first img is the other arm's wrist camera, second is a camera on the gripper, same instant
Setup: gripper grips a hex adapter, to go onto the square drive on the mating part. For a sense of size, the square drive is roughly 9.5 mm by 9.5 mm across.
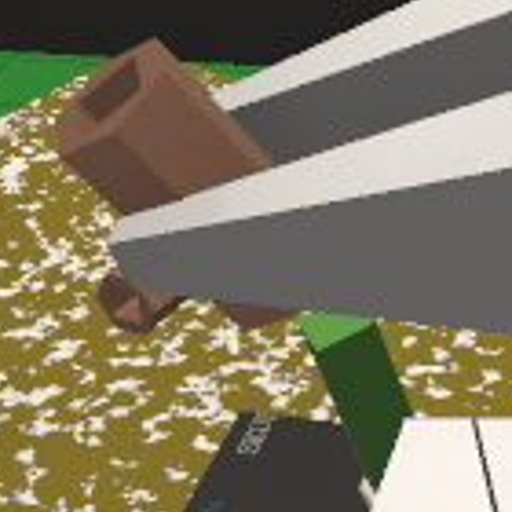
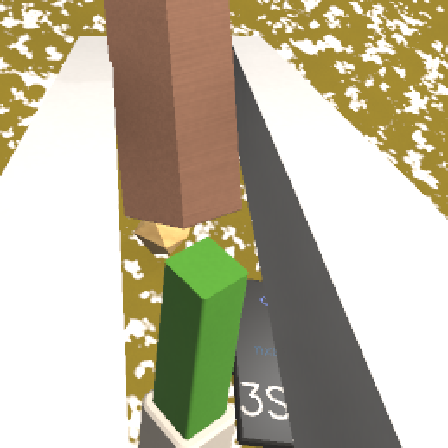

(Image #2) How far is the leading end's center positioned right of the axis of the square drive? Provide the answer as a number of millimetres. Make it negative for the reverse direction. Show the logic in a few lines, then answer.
Leading end at [181, 199], square drive at [206, 266]
Gap along the axis ≈ 12.0 mm
Pushed straight on, it lands at [176, 257]
Its miss has a component of 31.2 px left
Scale that way ≈ 6.47 px/mm
Offset = 31.2 / 6.47 = 4.8 mm
Final answer: -4.8

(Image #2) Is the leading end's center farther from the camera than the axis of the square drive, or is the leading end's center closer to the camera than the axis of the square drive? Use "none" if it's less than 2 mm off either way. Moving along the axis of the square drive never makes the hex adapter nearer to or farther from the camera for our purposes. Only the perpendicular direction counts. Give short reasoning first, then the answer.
Image #2: leading end at [181, 199], square drive at [206, 266]
Image #1: leading end at [287, 277], square drive at [335, 319]
Let g be the gap along the axis, d the offset away from image #2's camera, and s the offset to the right in image #2
s ≈ -4.8 mm
In image #2 it looks 9.0 mm out along the axis: 0.7 g + 0.71 d + 0.02 s = 9.0
In image #1 it looks -3.8 mm across the axis (right is positive): -0.78 d + 0.63 s = -3.8
Solving: g = 12.0 mm, d = 1.0 mm
Final answer: none

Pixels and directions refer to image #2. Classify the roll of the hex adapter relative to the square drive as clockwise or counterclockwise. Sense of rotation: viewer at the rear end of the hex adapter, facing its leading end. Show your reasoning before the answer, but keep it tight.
Across its leading end, its midline runs from [128, 216] to [232, 183]
Matched to the square drive, that would run from [133, 219] to [226, 180]
So it's rolled about 9° clockwise
Final answer: clockwise

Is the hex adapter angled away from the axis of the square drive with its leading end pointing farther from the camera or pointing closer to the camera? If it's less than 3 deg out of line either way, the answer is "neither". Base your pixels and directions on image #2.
closer

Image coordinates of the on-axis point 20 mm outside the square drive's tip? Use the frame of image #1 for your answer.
[288, 208]

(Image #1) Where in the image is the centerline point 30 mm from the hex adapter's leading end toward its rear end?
[141, 130]

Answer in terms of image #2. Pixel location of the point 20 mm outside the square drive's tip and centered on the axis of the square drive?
[219, 166]

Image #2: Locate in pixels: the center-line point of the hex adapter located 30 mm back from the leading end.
[166, 4]

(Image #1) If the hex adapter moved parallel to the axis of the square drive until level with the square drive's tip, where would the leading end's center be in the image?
[316, 342]

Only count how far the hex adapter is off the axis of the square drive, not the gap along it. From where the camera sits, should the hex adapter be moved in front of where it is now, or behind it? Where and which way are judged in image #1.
behind

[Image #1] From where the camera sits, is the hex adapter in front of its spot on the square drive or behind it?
in front

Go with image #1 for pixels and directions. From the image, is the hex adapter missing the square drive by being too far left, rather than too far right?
Yes

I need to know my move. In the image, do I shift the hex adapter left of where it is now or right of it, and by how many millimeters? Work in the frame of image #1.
Right of it, 3.8 mm
